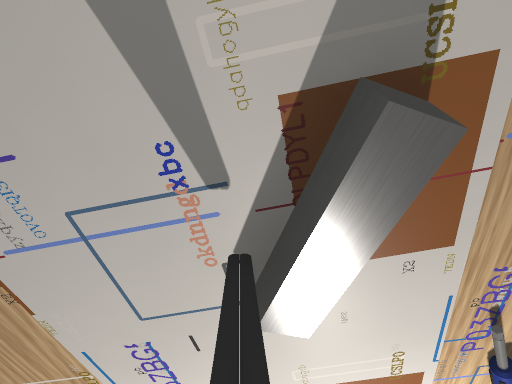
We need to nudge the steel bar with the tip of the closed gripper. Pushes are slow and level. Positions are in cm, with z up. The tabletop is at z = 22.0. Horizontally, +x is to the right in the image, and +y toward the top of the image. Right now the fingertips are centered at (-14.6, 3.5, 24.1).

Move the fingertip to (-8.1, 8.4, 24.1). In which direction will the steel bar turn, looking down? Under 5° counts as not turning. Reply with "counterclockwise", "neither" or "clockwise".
clockwise
